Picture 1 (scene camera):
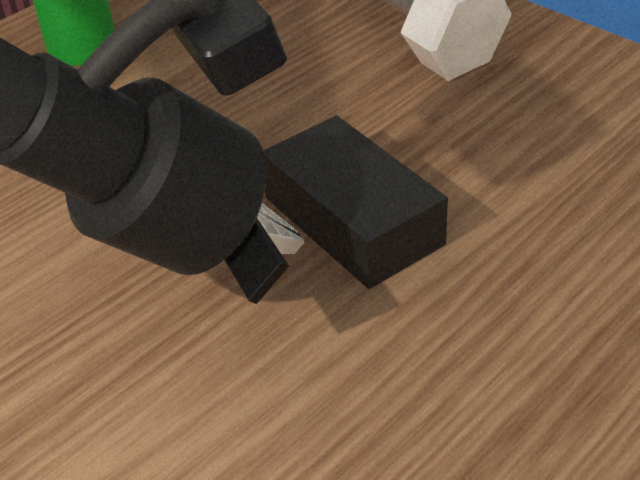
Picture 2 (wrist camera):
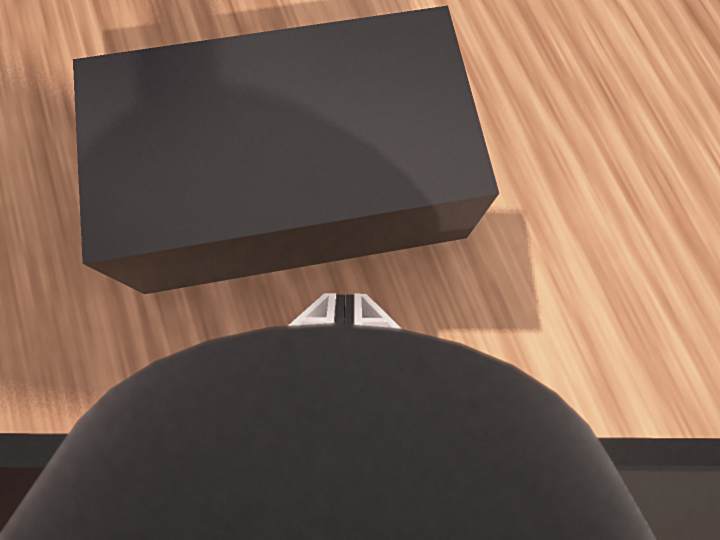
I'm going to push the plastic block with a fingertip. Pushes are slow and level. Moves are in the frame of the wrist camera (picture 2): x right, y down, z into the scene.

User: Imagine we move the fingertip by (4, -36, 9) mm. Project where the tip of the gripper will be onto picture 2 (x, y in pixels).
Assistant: (361, 171)

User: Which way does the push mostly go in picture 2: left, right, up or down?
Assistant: up

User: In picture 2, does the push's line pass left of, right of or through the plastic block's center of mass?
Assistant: Right of it

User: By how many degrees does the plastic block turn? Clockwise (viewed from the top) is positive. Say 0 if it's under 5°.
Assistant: -21

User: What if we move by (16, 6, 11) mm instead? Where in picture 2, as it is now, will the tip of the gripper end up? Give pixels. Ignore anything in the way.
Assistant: (403, 328)

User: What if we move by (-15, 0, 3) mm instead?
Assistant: (285, 307)

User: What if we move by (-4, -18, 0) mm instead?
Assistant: (331, 236)
